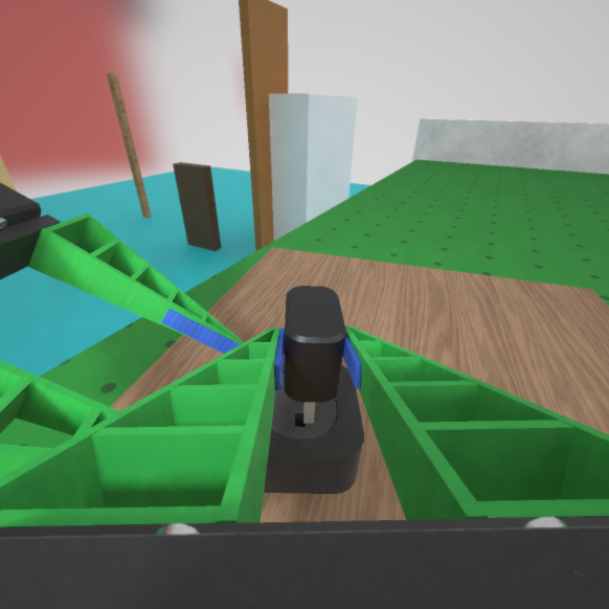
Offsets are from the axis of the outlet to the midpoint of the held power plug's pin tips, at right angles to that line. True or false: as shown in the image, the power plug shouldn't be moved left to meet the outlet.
False

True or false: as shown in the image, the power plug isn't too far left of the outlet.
True

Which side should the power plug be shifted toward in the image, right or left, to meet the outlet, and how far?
Left, 3.3 mm
